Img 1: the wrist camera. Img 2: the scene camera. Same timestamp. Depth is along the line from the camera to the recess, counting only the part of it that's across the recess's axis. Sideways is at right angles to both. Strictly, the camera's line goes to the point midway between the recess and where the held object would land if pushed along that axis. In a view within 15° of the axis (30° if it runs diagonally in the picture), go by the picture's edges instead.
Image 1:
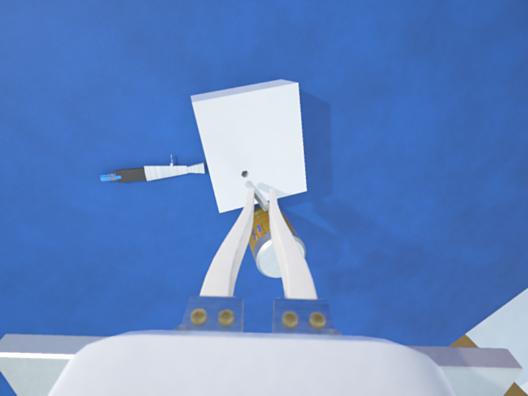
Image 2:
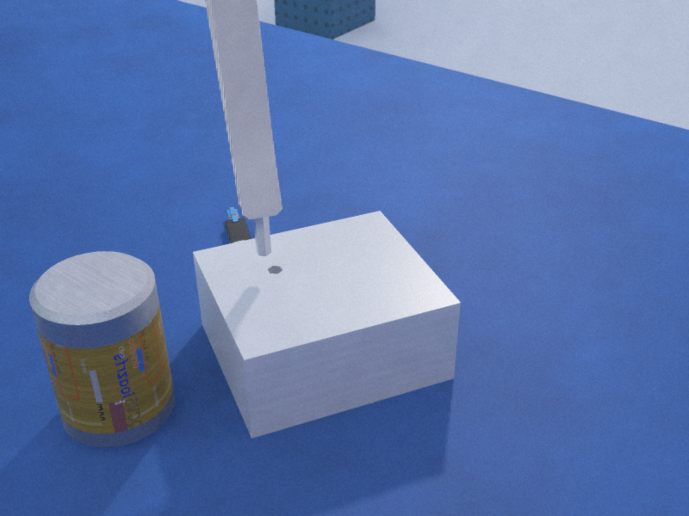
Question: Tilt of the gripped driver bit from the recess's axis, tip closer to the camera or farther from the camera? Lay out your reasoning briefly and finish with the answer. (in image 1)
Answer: Tip at (248, 183)
30 mm back along its center line: (265, 205)
If it were straight, that would be at (259, 205)
The difference has a component of 2.9 px farther from the camera
At about 1.57 px/mm, that's 2.9 / 1.57 = 1.8 mm
Its rear end leans asin(1.8 / 30) = 3° that way, so its tip points closer to the camera
=> Closer
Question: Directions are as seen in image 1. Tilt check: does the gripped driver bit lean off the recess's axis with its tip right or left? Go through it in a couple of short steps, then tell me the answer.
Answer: Tip at (248, 183)
30 mm back along its center line: (265, 205)
If it were straight, that would be at (259, 205)
The difference has a component of 4.8 px right
At about 1.83 px/mm, that's 4.8 / 1.83 = 2.6 mm
Its rear end leans asin(2.6 / 30) = 5° that way, so its tip points left
=> Left
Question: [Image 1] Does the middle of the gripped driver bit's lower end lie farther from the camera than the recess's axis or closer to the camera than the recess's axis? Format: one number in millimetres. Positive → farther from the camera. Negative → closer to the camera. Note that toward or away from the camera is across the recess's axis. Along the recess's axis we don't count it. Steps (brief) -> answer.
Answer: Image 1: tip at (248, 183), recess at (245, 174)
Image 2: tip at (263, 252), recess at (275, 269)
Let g be the gap along the axis, d the offset away from image 1's camera, and s the offset to the right in image 1
s ≈ -1.0 mm
In image 1 it looks 6.4 mm out along the axis: 0.4 g + 0.91 d + 0.01 s = 6.4
In image 2 it looks 6.1 mm out along the axis: 0.82 g - 0.31 d - 0.48 s = 6.1
Solving: g = 8.2 mm, d = 3.5 mm
=> +3.5
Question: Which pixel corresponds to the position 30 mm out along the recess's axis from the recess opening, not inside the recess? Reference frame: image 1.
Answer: (255, 193)
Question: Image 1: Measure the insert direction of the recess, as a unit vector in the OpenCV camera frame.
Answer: [-0.25, -0.42, 0.87]
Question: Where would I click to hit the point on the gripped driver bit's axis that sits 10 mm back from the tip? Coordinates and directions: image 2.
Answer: (261, 229)
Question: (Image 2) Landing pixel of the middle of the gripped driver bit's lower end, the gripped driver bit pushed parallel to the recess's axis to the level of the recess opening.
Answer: (265, 272)
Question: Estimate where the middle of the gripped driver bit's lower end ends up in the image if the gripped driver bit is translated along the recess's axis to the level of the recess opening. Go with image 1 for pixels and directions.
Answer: (245, 179)
